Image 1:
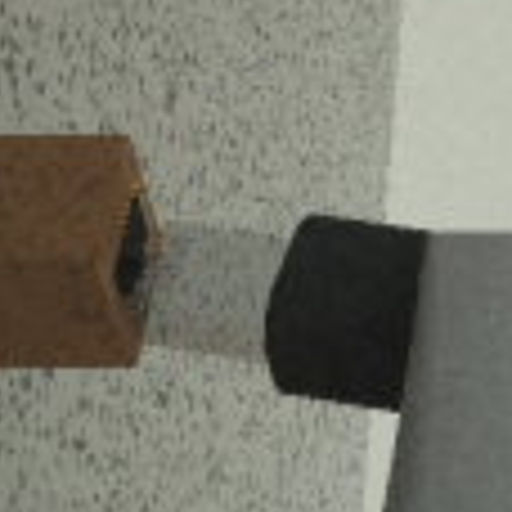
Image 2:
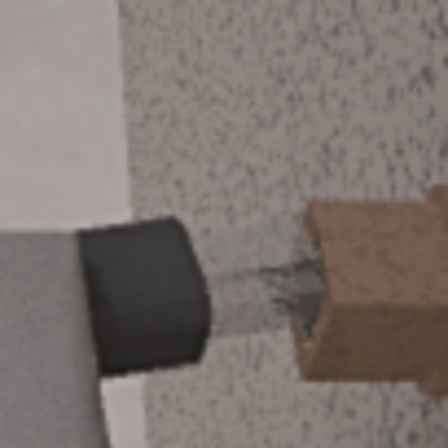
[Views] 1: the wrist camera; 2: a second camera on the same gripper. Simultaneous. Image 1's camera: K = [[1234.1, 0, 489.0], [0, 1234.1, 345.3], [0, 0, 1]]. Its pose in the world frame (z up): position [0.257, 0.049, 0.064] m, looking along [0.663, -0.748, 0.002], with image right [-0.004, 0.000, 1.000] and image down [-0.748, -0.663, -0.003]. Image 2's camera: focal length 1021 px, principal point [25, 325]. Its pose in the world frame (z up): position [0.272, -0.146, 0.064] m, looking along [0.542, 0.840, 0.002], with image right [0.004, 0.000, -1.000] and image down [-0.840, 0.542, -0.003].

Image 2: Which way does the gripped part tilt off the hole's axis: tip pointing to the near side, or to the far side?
Far side

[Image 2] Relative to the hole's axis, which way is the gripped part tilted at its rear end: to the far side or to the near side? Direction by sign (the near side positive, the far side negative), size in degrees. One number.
7.3

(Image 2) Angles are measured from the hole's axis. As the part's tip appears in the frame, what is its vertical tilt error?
Tip tilted up

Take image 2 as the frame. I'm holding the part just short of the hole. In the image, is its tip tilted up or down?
Up

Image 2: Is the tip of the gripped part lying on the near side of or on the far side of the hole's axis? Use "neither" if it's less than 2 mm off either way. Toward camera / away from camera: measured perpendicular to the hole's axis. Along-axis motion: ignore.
Near side

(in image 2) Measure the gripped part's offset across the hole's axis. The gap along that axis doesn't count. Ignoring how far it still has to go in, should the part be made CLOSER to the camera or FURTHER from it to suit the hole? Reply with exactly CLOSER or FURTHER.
FURTHER
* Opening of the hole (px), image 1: [132, 252]
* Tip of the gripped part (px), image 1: [153, 280]
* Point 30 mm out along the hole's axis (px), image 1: [428, 251]
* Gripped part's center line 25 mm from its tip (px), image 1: [387, 317]
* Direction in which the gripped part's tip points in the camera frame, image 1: [-0.98, -0.15, 0.12]
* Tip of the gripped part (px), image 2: [303, 271]
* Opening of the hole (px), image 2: [306, 291]
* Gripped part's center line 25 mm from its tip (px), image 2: [110, 301]
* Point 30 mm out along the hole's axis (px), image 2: [73, 291]
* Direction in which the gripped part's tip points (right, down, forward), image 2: [0.98, -0.15, 0.12]
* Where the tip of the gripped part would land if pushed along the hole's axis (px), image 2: [313, 271]
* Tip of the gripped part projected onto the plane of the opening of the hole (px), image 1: [141, 280]

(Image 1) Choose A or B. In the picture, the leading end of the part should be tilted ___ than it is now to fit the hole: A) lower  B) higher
A

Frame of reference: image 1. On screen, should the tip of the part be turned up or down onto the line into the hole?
down
